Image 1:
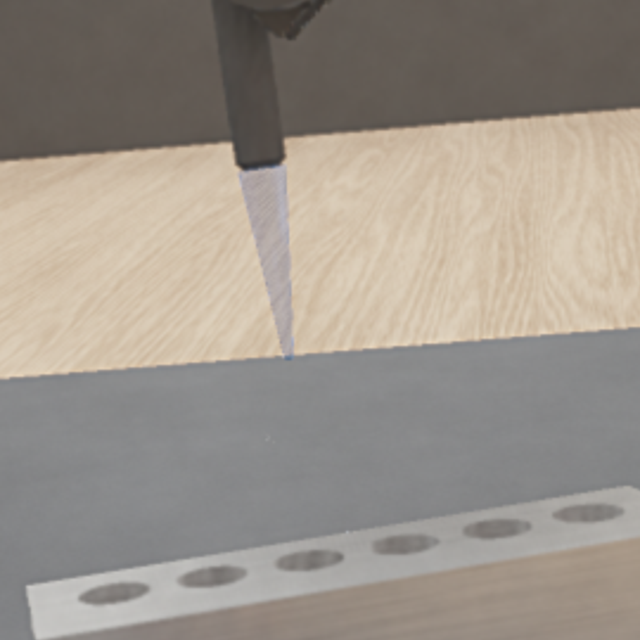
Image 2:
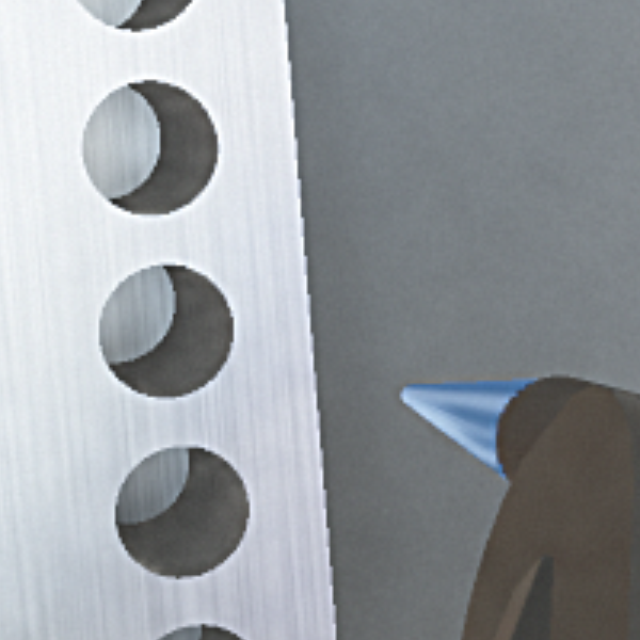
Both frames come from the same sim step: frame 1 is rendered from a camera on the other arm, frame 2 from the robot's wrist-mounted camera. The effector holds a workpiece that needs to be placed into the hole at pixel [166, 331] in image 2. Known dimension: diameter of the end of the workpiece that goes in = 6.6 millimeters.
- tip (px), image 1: (289, 359)
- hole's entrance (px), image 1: (308, 560)
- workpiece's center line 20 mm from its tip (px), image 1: (268, 211)
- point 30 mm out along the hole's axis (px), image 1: (280, 331)
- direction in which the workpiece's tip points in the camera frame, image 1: [0.15, 0.99, 0.07]
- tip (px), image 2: (411, 395)
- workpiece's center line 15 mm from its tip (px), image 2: (488, 418)
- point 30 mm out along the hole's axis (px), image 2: (246, 374)
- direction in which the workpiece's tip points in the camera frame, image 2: [-0.39, -0.06, 0.92]
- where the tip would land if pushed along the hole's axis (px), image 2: (329, 358)
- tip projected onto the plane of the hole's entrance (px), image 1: (311, 536)
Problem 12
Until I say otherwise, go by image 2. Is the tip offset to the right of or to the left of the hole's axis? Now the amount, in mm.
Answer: 11.3 mm right
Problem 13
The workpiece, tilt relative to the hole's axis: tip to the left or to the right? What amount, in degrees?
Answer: 3° left
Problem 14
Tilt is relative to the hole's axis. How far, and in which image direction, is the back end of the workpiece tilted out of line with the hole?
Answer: 3° to the right
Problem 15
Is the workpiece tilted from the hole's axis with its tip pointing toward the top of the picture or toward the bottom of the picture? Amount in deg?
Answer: 1° down
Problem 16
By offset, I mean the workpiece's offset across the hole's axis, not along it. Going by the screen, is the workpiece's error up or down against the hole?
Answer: The error is down on the screen.
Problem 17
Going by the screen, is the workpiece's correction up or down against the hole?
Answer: The correction is up on the screen.
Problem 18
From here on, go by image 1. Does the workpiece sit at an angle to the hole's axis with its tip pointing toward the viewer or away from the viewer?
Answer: toward
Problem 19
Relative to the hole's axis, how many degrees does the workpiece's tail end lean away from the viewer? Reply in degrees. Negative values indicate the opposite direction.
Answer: 3
